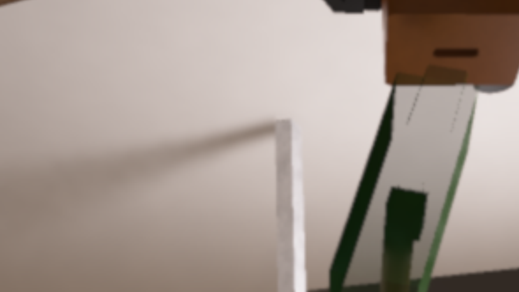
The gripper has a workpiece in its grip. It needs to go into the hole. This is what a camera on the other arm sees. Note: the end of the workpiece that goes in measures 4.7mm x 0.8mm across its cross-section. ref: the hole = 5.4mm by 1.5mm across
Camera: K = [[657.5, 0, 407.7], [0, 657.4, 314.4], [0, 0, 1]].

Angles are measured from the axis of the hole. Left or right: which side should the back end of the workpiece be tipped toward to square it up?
Right
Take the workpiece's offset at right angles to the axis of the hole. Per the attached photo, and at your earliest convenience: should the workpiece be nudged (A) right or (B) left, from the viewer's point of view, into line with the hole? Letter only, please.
A
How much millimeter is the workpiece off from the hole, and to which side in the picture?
1.2 mm to the left
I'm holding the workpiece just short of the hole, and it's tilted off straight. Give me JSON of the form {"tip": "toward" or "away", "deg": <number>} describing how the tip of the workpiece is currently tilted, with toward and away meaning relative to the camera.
{"tip": "away", "deg": 29}
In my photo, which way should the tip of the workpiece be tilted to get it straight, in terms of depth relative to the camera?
Toward the camera
